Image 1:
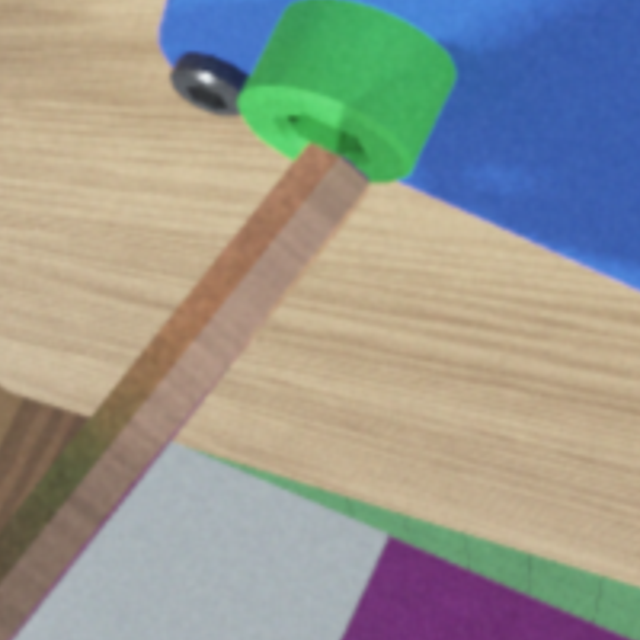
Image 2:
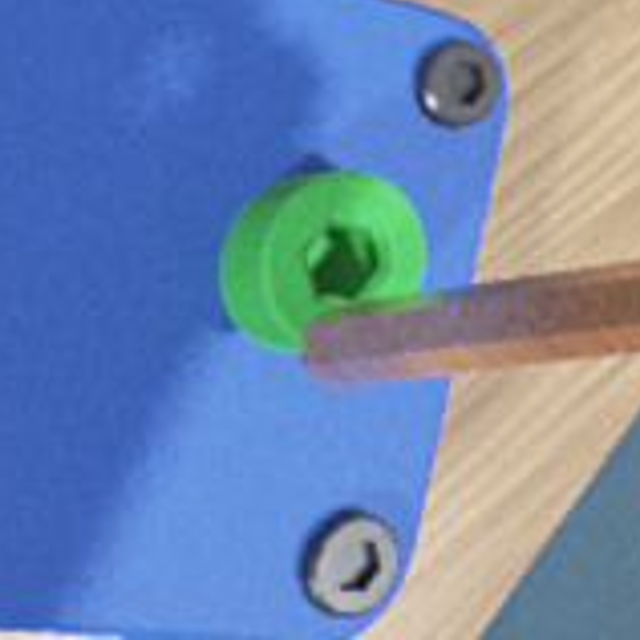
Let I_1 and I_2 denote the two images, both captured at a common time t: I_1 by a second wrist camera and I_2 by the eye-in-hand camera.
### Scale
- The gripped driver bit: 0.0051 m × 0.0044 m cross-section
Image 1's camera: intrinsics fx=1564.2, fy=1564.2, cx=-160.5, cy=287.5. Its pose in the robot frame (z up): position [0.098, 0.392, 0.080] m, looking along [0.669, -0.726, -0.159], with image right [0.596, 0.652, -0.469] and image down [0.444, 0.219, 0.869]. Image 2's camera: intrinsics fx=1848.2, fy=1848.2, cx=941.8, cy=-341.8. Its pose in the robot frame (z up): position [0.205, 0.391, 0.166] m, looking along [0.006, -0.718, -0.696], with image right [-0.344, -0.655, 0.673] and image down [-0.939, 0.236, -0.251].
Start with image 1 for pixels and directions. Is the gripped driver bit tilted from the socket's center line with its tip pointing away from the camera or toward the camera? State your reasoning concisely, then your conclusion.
If it were straight, the gripped driver bit would be seen about 69° from end-on
It's seen about 75° from end-on
Its rear end leans 75 - 69 = 6° away from the camera, so its tip points toward the camera
Answer: Toward
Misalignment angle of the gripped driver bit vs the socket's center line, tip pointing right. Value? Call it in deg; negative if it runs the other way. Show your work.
Tip at (341, 165)
30 mm back along its center line: (36, 548)
If it were straight, that would be at (126, 606)
The difference has a component of 107.2 px left
At about 17.14 px/mm, that's 107.2 / 17.14 = 6.3 mm
Its rear end leans asin(6.3 / 30) = 12° that way, so its tip points right
Answer: 12
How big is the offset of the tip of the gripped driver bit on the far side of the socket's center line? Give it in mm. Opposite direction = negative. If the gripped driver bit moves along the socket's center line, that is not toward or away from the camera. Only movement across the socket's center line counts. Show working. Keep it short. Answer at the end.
Image 1: tip at (341, 165), socket at (321, 140)
Image 2: tip at (326, 346), socket at (347, 259)
Let g be the gap along the axis, d the offset away from image 1's camera, and s the offset to the right in image 1
s ≈ 1.8 mm
In image 1 it looks 0.9 mm out along the axis: 0.93 g + 0.37 d = 0.9
In image 2 it looks 5.3 mm across the axis (down is positive): -0.99 d - 0.17 s = 5.3
Solving: g = 3.2 mm, d = -5.7 mm
Answer: -5.7
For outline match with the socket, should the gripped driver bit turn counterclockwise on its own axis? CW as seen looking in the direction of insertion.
Yes
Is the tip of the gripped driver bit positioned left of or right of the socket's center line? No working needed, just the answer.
Right
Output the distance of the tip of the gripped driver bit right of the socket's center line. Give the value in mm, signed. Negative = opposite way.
1.8
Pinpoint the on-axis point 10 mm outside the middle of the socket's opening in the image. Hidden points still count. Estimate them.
(255, 273)
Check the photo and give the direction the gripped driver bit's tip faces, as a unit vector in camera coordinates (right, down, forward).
[0.62, -0.78, 0.00]
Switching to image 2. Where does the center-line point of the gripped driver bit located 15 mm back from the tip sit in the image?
(484, 325)
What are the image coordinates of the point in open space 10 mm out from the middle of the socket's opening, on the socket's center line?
(417, 256)
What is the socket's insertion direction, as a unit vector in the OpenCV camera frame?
[-0.67, 0.25, 0.70]
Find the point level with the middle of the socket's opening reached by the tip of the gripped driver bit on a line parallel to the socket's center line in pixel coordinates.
(305, 345)
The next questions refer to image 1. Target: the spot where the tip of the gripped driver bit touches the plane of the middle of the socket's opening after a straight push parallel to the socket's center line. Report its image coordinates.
(362, 120)
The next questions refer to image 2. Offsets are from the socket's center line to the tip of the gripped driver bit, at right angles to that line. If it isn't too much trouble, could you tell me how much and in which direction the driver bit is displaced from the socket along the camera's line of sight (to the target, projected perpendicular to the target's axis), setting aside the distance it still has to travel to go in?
2.5 mm toward the camera
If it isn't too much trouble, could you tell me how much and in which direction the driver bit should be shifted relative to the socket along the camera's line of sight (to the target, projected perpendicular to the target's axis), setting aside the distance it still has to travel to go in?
2.5 mm away from the camera
